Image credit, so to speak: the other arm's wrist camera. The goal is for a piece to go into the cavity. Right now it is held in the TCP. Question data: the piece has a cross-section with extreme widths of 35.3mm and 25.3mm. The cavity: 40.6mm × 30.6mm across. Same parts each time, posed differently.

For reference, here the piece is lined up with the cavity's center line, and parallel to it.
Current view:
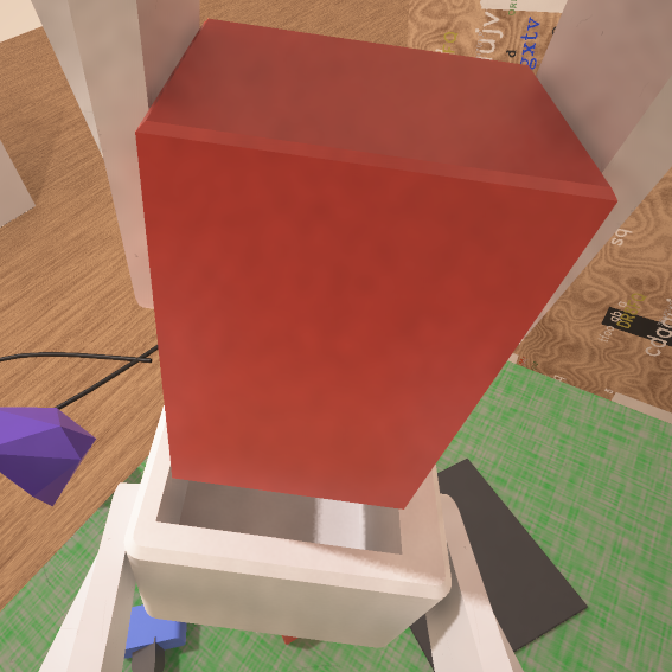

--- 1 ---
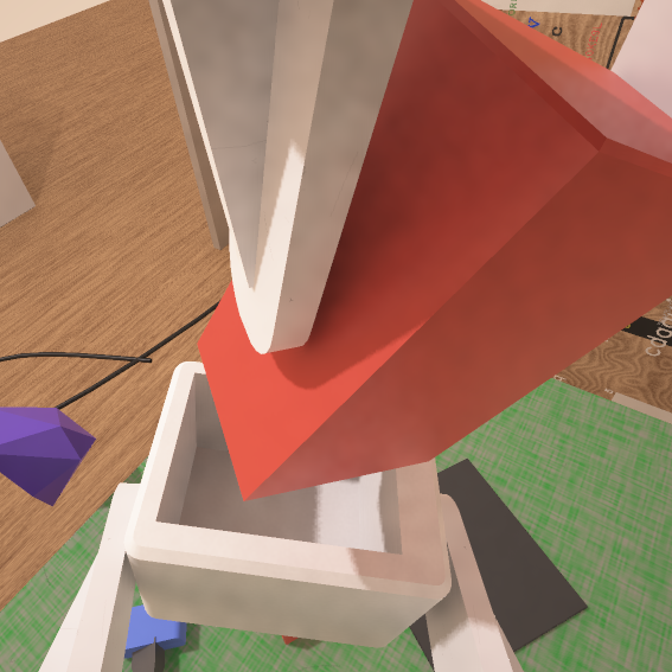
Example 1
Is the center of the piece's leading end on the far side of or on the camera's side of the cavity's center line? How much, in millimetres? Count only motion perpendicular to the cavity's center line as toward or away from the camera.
far side, 1.2 mm
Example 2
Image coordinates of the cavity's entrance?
[286, 453]
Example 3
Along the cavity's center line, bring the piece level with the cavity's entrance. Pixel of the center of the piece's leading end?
[302, 451]

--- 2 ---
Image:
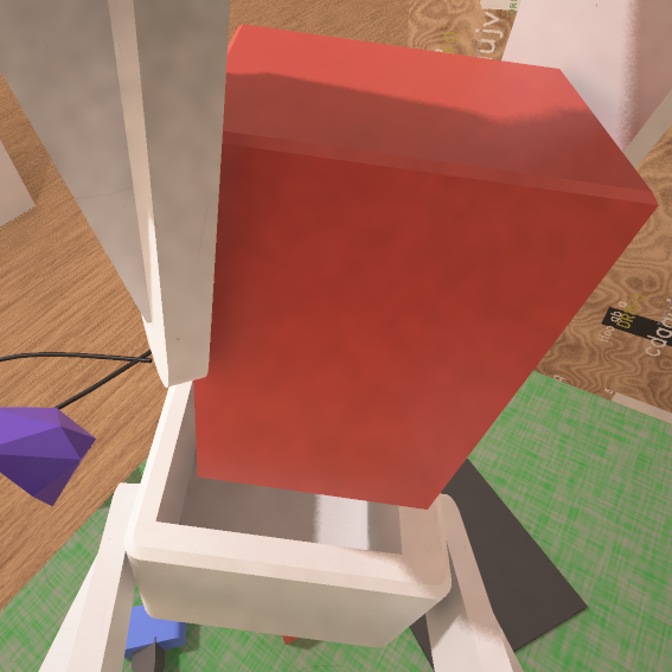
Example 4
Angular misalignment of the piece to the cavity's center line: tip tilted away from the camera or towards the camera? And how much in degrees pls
away, 0.2 deg
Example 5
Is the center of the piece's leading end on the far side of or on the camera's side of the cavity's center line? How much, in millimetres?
far side, 1.3 mm
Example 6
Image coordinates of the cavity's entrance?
[286, 453]
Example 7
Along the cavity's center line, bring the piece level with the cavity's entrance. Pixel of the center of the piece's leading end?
[307, 452]

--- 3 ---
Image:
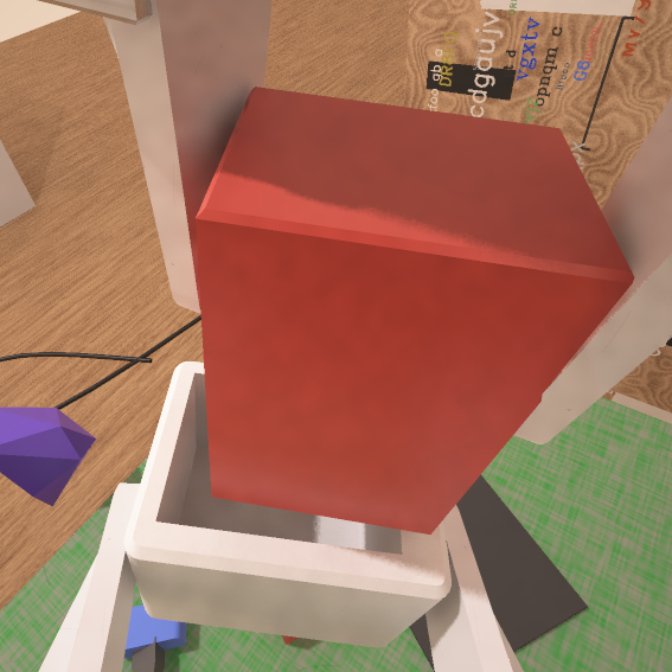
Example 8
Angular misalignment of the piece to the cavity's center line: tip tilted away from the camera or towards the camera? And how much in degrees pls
away, 1.4 deg
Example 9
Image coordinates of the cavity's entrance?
[286, 453]
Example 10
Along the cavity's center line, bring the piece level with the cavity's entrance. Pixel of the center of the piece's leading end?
[321, 458]

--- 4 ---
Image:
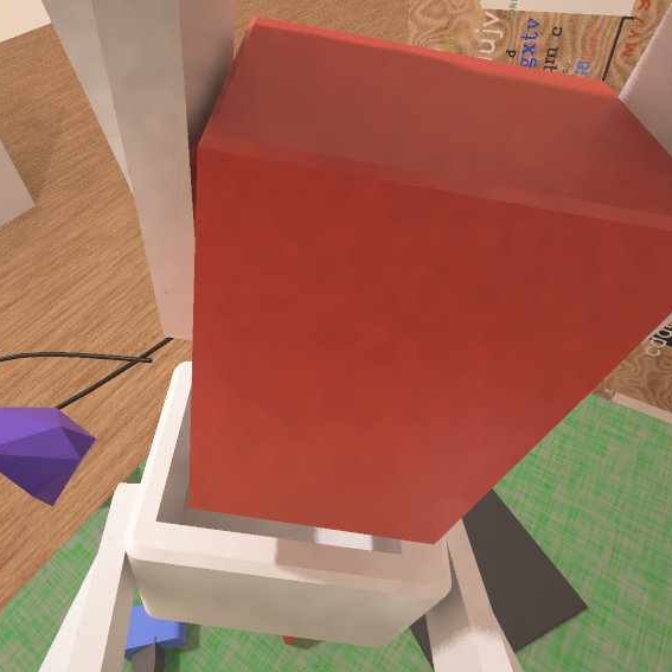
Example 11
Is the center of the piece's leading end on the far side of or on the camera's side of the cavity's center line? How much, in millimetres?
camera's side, 4.4 mm
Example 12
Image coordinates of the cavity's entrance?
[286, 453]
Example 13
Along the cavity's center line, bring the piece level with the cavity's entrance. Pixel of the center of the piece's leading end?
[304, 482]

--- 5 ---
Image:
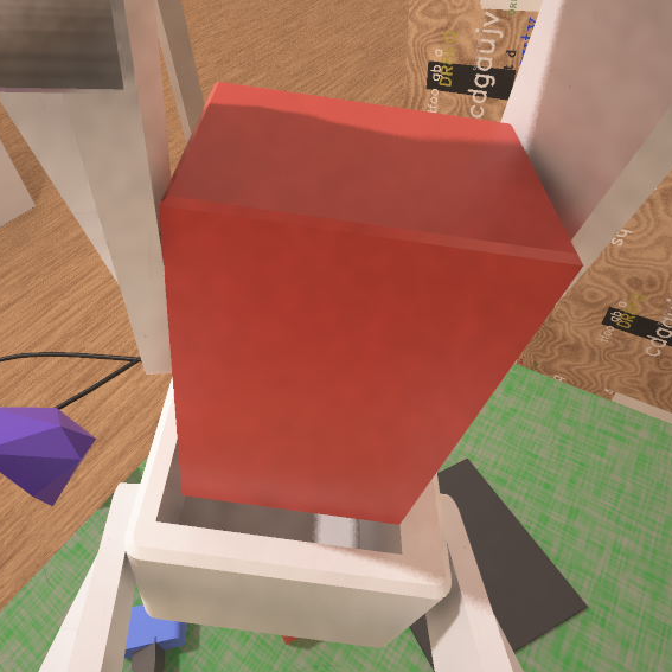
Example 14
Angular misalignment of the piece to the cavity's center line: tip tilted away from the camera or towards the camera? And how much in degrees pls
towards, 0.2 deg
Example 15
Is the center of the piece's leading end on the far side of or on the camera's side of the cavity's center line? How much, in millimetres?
far side, 0.5 mm
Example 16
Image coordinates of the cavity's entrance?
[286, 453]
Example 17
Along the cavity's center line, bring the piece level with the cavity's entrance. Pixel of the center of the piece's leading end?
[293, 452]

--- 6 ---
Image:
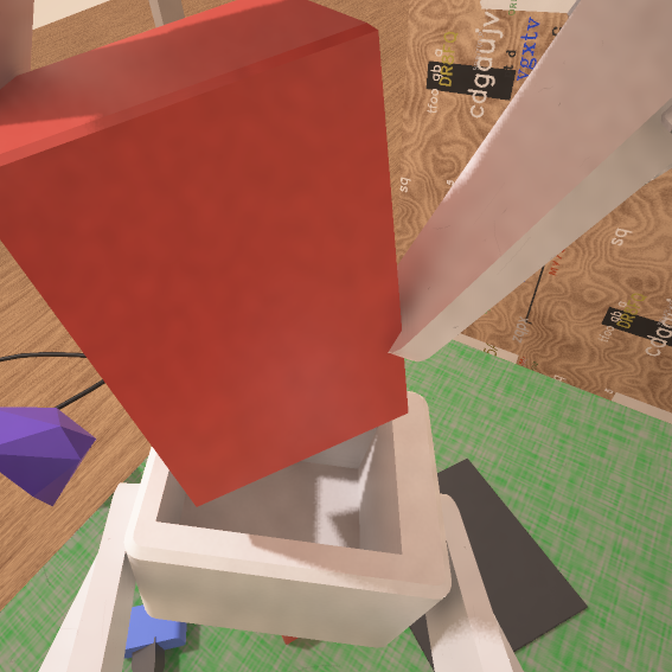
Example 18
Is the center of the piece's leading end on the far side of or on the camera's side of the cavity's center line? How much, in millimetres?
far side, 2.9 mm
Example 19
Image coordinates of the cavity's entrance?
[286, 453]
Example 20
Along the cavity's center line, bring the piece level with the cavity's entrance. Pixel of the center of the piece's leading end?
[272, 436]

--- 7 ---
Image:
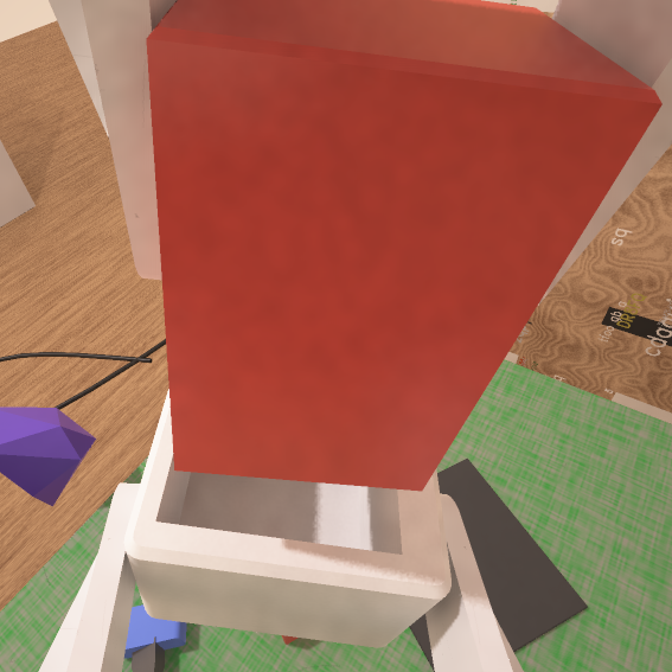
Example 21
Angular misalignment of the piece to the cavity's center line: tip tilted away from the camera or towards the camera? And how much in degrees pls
towards, 3.1 deg
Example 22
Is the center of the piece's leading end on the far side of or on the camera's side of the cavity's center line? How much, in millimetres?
camera's side, 0.7 mm
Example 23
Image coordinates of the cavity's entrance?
[286, 453]
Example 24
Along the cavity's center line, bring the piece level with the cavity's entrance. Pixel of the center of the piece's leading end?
[288, 457]
